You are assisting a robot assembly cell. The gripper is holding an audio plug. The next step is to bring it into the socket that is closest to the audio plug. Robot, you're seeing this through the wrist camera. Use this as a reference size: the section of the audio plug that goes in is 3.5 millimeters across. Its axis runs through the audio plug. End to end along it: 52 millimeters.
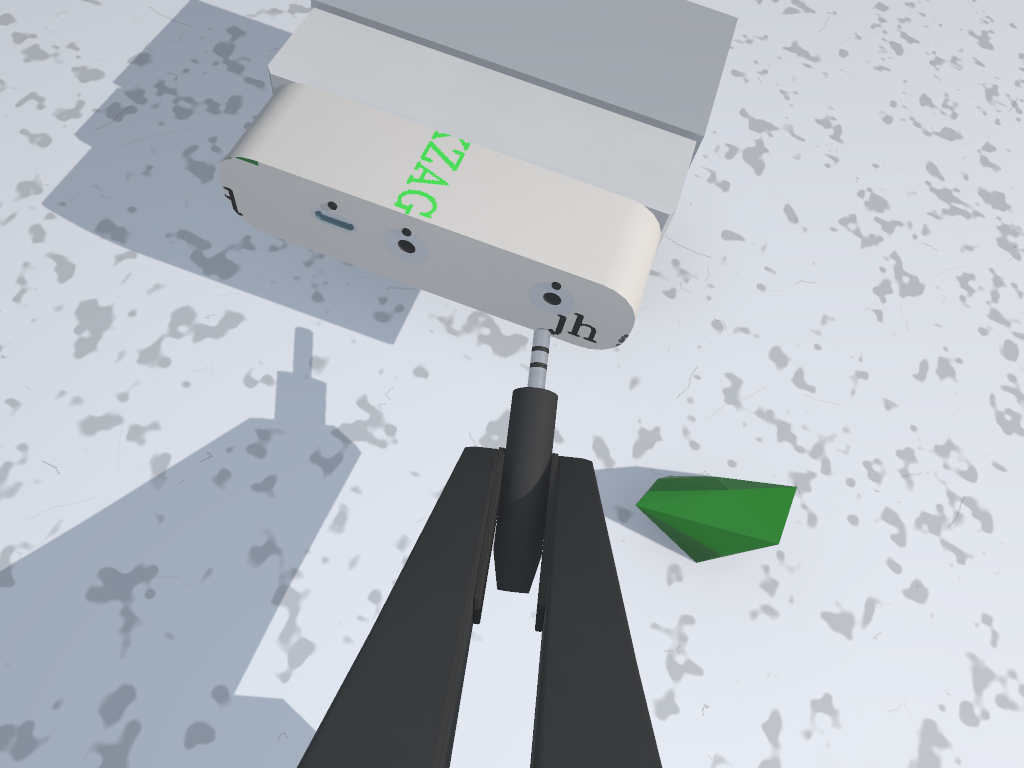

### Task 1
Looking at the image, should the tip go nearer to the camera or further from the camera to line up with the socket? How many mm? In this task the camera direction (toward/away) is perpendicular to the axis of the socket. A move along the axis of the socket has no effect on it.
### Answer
2.2 mm nearer
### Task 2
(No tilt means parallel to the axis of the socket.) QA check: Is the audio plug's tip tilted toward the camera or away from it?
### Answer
The tip is tilted 11° toward the camera.
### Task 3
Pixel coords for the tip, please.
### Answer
(542, 330)
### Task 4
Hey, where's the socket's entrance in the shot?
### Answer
(552, 298)
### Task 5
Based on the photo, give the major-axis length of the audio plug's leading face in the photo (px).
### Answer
12
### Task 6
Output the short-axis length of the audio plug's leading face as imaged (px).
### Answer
5
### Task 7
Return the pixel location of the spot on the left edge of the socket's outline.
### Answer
(543, 295)
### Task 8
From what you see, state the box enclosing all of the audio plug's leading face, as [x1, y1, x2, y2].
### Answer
[536, 327, 548, 332]
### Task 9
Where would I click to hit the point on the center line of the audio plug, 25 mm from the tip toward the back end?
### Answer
(529, 447)
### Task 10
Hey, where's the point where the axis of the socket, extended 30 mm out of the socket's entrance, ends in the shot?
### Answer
(506, 419)
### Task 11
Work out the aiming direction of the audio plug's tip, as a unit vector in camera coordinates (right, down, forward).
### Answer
[0.11, -0.94, 0.31]
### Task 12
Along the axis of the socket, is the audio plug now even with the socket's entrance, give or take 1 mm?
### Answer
no
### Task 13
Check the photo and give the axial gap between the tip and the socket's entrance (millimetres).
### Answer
6.8
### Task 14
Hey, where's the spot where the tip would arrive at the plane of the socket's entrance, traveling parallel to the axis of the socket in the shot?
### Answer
(552, 305)
